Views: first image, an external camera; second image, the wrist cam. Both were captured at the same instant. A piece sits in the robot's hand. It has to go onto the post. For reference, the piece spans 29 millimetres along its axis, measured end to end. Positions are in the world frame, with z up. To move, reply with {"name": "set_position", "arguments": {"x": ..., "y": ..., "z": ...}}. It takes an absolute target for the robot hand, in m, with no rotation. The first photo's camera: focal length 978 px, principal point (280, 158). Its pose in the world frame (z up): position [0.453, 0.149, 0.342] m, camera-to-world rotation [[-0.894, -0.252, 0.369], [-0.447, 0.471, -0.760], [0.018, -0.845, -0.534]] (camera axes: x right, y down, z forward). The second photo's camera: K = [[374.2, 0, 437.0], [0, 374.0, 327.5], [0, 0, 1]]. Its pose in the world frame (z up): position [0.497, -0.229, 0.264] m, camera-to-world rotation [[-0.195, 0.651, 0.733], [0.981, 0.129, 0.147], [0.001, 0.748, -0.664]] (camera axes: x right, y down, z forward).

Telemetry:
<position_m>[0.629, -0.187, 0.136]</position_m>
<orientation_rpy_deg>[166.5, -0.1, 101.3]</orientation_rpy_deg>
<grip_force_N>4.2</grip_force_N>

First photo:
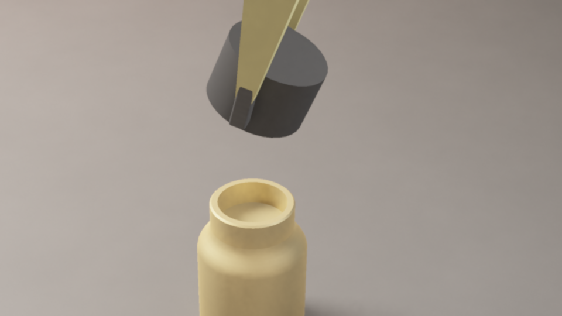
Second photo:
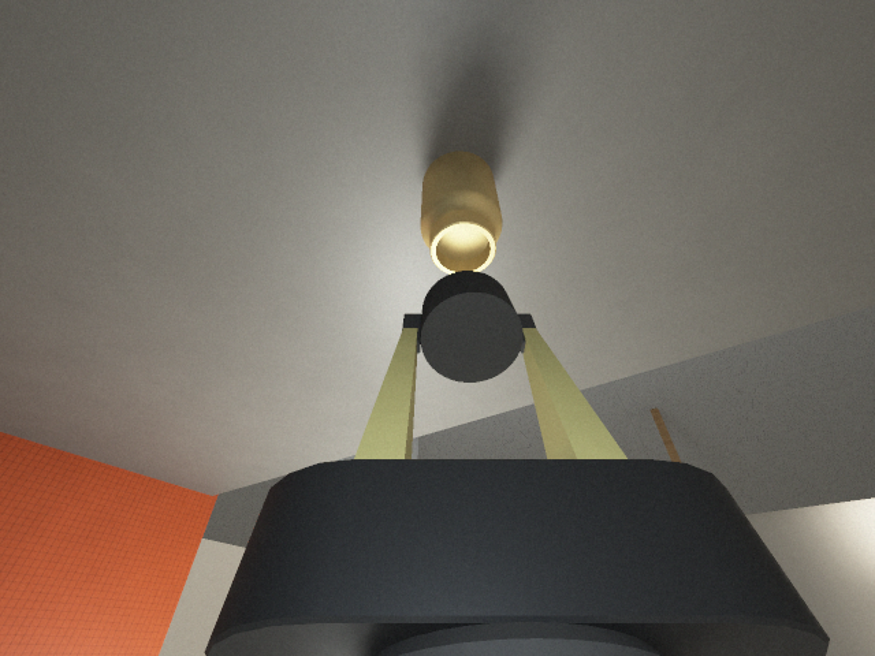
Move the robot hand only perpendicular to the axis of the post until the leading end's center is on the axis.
{"name": "set_position", "arguments": {"x": 0.629, "y": -0.186, "z": 0.136}}
